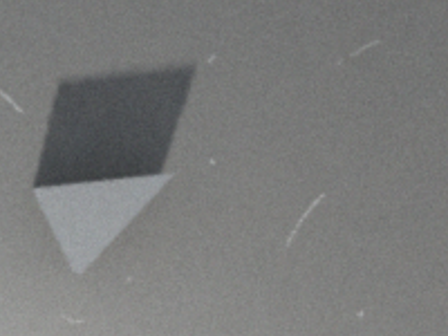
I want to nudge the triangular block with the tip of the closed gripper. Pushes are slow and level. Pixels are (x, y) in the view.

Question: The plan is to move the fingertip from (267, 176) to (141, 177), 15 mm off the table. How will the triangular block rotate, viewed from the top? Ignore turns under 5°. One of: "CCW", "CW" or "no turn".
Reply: CCW
